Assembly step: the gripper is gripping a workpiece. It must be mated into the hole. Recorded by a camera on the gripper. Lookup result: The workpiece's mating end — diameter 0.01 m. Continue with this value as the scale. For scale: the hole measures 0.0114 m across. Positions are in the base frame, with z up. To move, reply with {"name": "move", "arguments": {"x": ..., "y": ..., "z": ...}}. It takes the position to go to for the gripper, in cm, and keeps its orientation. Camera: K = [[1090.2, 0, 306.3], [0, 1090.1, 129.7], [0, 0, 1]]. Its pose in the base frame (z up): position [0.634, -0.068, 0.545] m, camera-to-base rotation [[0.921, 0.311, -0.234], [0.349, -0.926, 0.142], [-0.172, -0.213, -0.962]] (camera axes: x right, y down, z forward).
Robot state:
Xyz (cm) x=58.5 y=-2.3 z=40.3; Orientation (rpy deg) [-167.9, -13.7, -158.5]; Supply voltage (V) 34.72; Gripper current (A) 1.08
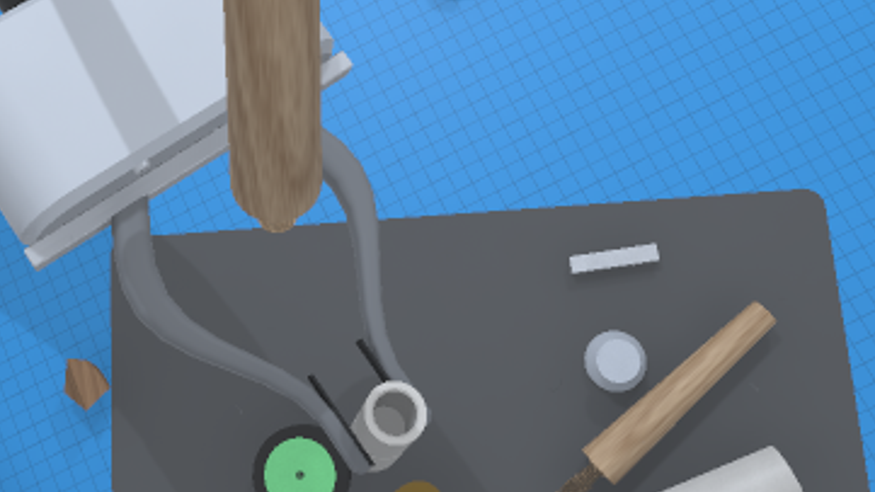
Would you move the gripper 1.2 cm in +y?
{"name": "move", "arguments": {"x": 58.5, "y": -1.1, "z": 40.3}}
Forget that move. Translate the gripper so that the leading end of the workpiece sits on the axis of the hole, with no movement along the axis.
{"name": "move", "arguments": {"x": 62.9, "y": -4.7, "z": 40.3}}
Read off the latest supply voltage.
34.72 V
